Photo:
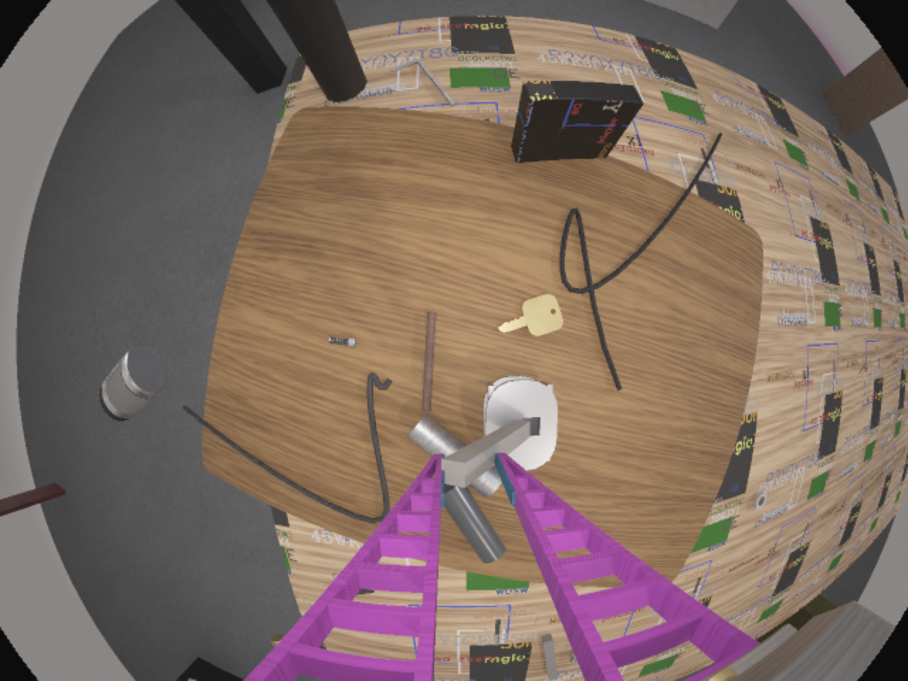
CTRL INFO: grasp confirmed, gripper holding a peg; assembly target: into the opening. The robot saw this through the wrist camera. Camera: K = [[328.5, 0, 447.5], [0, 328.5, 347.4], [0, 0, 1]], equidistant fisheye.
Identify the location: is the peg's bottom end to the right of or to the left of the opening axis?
Left
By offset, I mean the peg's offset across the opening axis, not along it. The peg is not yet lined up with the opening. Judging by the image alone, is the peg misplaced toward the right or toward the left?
Toward the left
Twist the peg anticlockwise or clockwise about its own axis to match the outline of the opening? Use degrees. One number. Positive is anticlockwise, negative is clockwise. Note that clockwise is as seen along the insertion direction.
0.6
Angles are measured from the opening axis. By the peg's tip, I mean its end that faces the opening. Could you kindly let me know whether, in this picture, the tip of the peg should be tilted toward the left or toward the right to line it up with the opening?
The tip should be tilted toward the left.
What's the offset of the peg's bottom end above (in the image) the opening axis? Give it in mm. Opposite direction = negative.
-0.1
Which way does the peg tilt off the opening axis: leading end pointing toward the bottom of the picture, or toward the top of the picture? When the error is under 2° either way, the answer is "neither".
neither
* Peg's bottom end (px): (521, 428)
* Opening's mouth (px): (530, 426)
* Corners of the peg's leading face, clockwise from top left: (514, 419), (530, 421), (529, 437), (513, 435)
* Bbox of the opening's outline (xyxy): [521, 417, 540, 436]
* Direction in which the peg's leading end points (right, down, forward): [0.50, 0.02, 0.86]
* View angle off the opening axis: 17.4°
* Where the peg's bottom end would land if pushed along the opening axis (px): (521, 427)
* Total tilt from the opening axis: 26.6°
